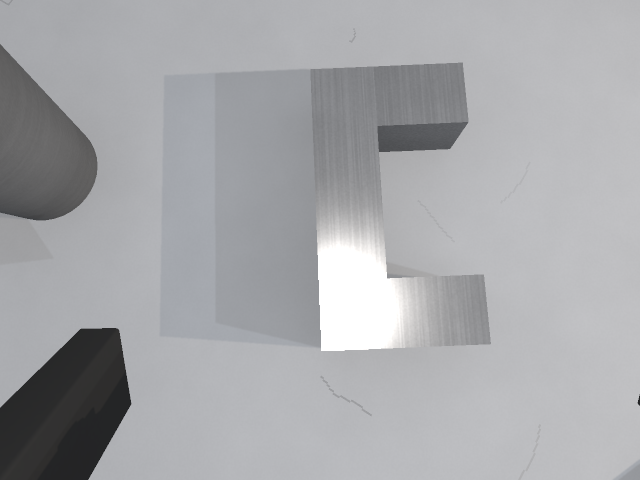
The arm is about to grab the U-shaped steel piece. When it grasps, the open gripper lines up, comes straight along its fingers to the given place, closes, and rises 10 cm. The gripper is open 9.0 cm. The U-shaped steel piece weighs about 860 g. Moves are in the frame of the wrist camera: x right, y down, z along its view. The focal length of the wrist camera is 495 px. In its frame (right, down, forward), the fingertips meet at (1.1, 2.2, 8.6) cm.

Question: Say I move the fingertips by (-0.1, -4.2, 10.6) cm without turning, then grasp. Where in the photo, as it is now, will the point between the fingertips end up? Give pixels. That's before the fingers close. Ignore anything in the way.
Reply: (345, 188)

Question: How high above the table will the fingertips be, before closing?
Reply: 1.3 cm

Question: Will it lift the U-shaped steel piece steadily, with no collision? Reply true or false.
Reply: true
